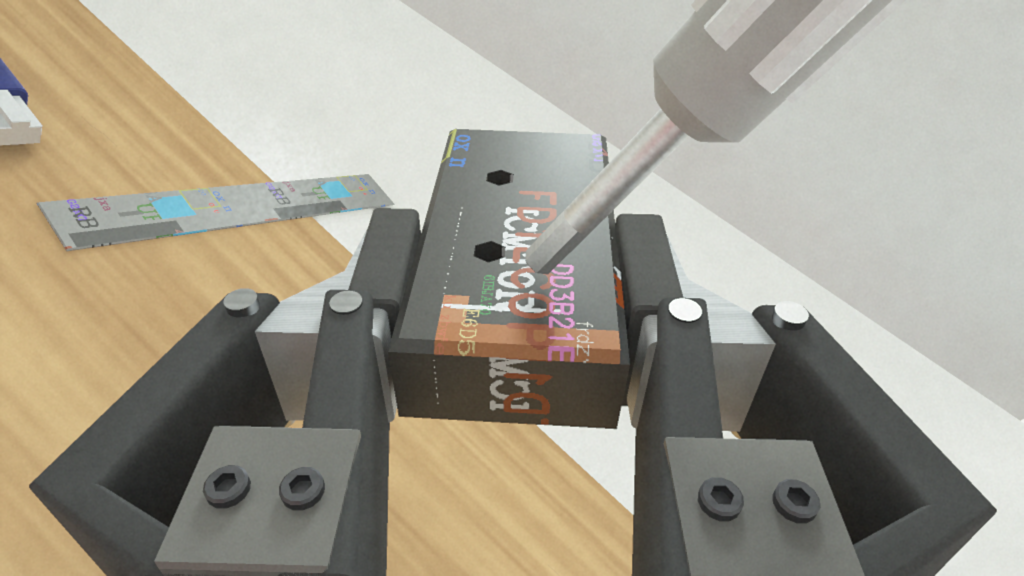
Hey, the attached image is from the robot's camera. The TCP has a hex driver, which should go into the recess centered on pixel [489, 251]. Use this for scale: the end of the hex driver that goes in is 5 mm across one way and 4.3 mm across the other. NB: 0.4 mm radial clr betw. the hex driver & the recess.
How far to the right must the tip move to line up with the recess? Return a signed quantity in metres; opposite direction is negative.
-0.0073
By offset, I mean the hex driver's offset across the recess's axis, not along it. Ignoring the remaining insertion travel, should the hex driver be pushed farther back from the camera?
Yes.
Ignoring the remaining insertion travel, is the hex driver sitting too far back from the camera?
No.
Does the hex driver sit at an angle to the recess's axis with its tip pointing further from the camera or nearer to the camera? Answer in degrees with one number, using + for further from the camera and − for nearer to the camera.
2
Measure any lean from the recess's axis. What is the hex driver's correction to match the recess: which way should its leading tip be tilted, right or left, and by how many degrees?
Right, 34 degrees
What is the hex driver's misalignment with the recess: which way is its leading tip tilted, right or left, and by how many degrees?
Left, 34 degrees
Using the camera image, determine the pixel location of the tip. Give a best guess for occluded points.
(535, 263)
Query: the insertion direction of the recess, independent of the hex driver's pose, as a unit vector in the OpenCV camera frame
[-0.01, 0.75, 0.66]
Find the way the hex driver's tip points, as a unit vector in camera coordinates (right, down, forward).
[-0.58, 0.59, 0.57]
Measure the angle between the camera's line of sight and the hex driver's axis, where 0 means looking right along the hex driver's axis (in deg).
58°
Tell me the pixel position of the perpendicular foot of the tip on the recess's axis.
(489, 236)
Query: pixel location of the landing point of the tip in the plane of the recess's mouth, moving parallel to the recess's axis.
(535, 278)
